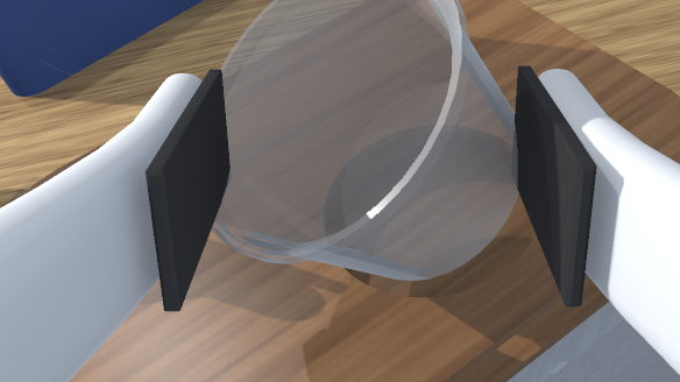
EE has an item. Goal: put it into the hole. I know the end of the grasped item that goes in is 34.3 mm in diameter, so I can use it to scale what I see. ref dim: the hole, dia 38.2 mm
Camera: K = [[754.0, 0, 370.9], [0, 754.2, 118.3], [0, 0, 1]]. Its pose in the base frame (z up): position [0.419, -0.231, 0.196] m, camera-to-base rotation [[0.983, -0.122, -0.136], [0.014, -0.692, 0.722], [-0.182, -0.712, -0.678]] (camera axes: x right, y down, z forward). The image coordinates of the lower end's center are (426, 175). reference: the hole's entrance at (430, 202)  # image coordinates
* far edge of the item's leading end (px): (403, 96)
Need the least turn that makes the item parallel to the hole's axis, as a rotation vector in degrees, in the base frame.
[-13, 25, 0]
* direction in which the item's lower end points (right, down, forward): [0.58, 0.43, 0.69]
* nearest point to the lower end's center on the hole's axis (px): (420, 157)
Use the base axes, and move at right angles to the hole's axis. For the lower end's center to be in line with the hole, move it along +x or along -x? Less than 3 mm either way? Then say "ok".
ok
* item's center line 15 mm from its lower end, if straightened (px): (412, 107)
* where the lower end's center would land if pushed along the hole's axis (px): (435, 220)
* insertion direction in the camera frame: [0.18, 0.71, 0.68]
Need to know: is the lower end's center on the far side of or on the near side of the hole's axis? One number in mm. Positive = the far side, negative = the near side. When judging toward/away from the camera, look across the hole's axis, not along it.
-4
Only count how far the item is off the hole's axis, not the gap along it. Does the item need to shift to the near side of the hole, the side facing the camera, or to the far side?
far
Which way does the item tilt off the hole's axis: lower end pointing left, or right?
right
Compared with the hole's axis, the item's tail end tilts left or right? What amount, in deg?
left, 26°
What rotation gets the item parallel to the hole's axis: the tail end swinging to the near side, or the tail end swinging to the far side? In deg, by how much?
far side, 11°
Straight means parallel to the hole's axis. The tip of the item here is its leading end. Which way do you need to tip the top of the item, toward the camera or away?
away
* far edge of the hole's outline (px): (415, 127)
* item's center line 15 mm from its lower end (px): (372, 136)
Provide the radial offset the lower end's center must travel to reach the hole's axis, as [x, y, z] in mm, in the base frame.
[-0.8, 4.0, 0.0]
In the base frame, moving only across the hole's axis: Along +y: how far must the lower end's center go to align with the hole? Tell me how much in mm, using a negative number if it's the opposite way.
+4
